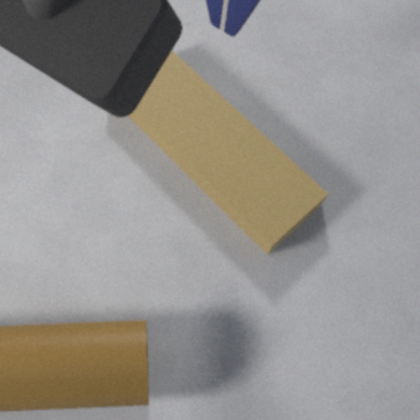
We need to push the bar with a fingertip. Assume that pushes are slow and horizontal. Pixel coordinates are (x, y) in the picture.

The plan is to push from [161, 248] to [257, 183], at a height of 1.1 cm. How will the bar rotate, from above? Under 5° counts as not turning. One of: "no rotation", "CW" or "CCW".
CCW
